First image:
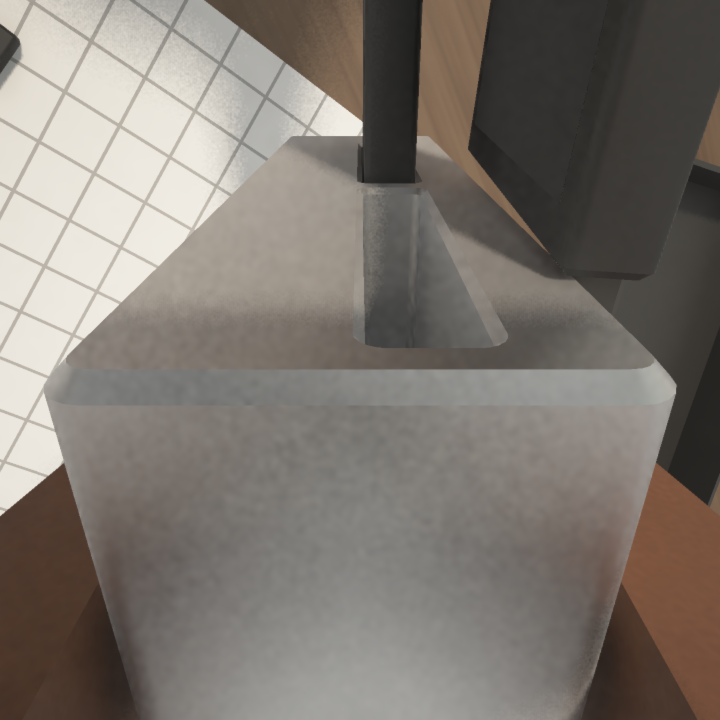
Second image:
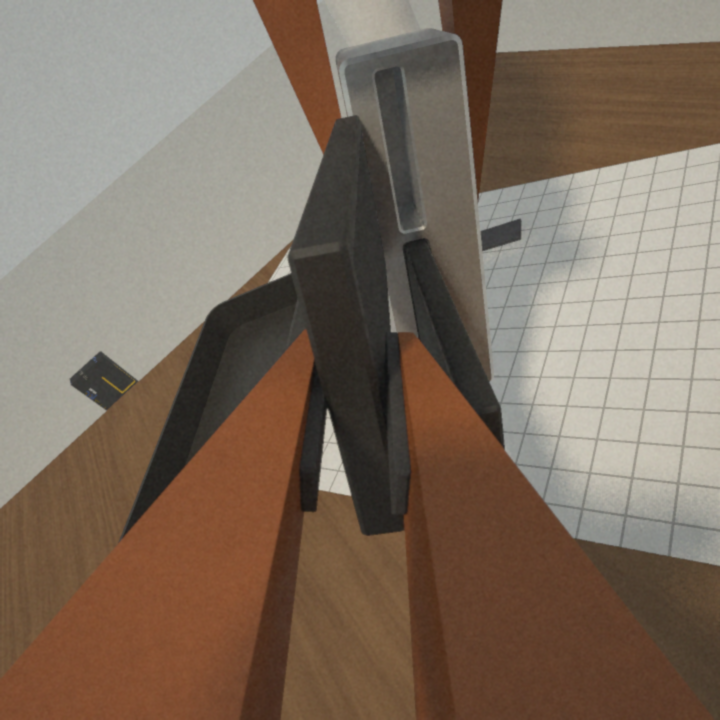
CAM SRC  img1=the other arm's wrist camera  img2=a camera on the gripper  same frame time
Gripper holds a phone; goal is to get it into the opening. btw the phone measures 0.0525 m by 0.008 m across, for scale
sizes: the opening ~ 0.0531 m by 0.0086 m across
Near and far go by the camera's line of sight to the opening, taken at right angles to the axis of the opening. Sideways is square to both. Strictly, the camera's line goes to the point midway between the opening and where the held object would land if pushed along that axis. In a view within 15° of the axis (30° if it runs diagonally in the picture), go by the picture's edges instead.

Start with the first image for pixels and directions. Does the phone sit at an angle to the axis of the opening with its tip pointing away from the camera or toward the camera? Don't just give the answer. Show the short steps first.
If it were straight, the phone would be seen about 79° from end-on
It's seen about 77° from end-on
Its tail end leans 79 - 77 = 2° toward the camera, so its tip points away from the camera
So: Away

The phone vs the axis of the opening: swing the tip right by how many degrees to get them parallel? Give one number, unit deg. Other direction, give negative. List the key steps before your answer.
Tip at (530, 198)
10 mm back along its center line: (549, 108)
If it were straight, that would be at (542, 107)
The difference has a component of 7.0 px right
At about 9.25 px/mm, that's 7.0 / 9.25 = 0.8 mm
Its tail end leans asin(0.8 / 10) = 5° that way, so its tip points left
So: 5

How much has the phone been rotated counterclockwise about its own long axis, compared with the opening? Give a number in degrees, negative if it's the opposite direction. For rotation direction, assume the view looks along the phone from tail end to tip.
-1

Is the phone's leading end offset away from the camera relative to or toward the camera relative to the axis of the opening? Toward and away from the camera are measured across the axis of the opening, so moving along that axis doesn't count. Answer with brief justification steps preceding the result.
The first image: tip at (530, 198), opening at (404, 235)
The second image: tip at (362, 197), opening at (401, 155)
Let g be the gap along the axis, d the offset away from the first image's camera, and s the offset to the right in the first image
s ≈ 13.6 mm
In the first image it looks 4.7 mm out along the axis: 0.97 g + 0.25 d - 0.03 s = 4.7
In the second image it looks 4.9 mm out along the axis: 0.26 g + 0.84 d - 0.48 s = 4.9
Solving: g = 1.9 mm, d = 13.0 mm
So: Away

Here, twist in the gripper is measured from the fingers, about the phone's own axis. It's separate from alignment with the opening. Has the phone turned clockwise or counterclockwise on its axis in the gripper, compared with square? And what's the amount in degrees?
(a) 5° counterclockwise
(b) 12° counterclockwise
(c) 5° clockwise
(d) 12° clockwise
b
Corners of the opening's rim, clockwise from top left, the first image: (362, 188), (420, 188), (499, 342), (365, 342)
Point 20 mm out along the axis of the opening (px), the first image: (411, 14)
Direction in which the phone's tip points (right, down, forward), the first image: [-0.07, 0.86, 0.50]
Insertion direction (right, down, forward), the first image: [0.00, 0.89, 0.45]
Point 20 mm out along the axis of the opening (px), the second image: (409, 170)
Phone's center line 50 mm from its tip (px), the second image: (360, 243)
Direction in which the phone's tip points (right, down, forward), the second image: [0.01, -0.50, 0.87]
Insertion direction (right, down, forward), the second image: [-0.07, -0.54, 0.84]
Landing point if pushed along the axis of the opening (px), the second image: (361, 195)
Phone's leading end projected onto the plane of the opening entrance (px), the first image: (528, 213)
